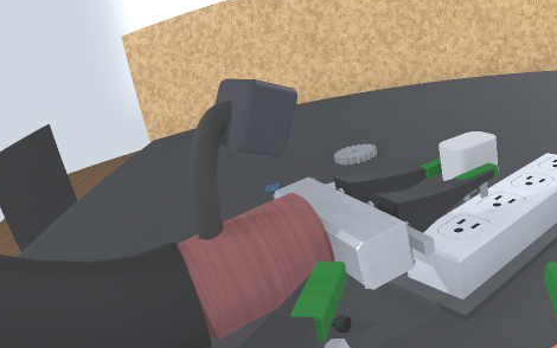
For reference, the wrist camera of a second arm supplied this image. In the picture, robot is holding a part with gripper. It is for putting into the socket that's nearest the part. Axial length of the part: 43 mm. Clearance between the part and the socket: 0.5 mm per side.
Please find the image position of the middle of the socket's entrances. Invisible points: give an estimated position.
(463, 226)
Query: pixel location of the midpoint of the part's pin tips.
(473, 197)
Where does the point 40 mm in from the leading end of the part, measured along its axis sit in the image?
(467, 144)
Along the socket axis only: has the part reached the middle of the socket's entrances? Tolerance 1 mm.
No
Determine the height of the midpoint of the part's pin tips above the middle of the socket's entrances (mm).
17.5 mm
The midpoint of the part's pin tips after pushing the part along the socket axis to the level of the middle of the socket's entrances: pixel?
(475, 218)
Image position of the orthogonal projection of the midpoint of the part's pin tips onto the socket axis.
(461, 204)
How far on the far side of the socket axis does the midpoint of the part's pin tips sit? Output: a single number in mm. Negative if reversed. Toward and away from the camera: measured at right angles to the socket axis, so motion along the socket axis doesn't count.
10.4
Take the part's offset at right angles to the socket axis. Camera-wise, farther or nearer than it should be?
Farther
